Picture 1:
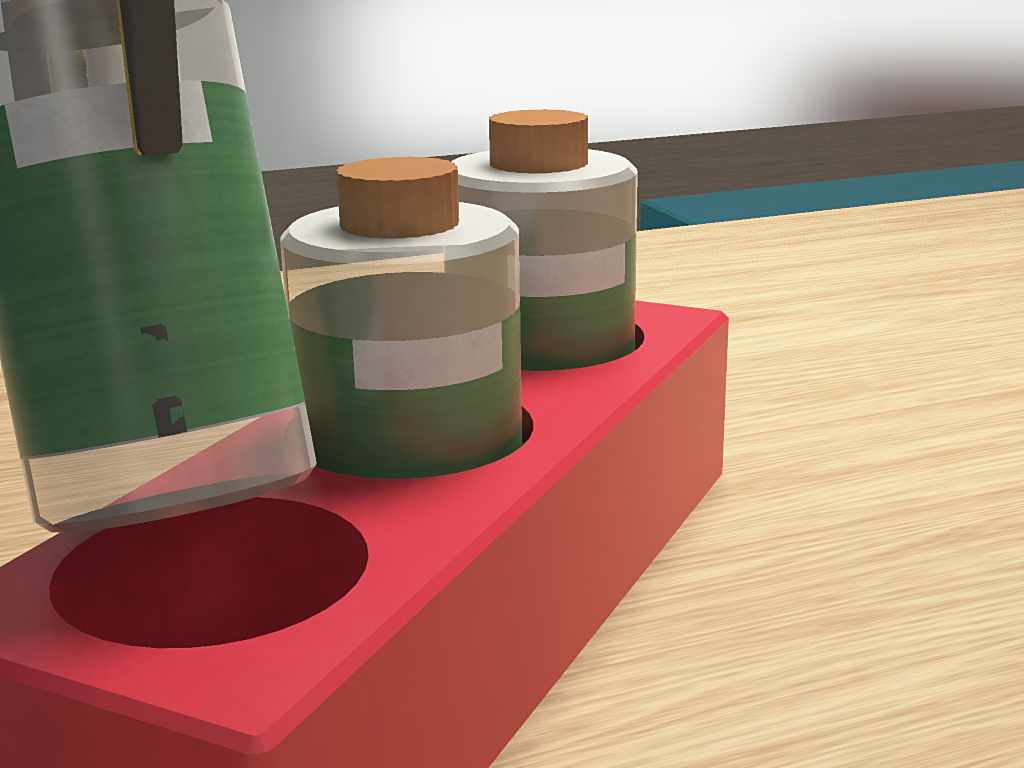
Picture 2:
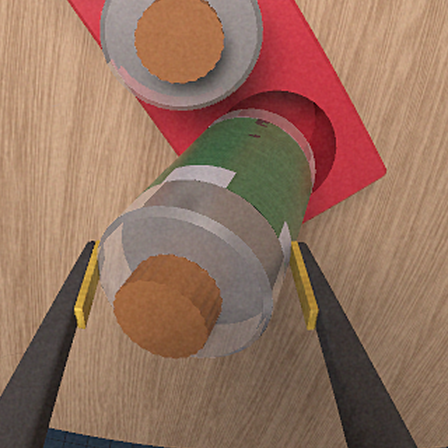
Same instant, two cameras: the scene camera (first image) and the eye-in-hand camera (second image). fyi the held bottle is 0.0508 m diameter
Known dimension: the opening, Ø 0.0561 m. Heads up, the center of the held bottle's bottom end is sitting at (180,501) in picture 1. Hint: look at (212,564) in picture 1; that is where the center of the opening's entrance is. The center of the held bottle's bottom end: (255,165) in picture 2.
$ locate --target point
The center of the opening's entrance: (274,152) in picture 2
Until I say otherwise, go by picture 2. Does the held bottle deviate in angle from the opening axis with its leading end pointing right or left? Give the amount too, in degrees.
18 degrees right
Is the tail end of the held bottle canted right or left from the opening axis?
left
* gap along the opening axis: 9.4 mm
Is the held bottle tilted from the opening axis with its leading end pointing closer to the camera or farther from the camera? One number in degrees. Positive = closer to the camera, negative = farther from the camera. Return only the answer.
-7
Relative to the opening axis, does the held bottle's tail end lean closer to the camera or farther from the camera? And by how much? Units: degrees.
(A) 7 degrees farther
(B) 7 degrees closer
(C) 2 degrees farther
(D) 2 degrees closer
B
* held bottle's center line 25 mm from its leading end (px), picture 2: (240,191)
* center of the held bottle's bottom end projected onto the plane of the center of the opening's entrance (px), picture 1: (185,547)
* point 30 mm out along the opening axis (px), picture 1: (195,409)
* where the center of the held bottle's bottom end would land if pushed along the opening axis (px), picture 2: (253,156)
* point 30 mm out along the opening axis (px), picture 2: (285,183)
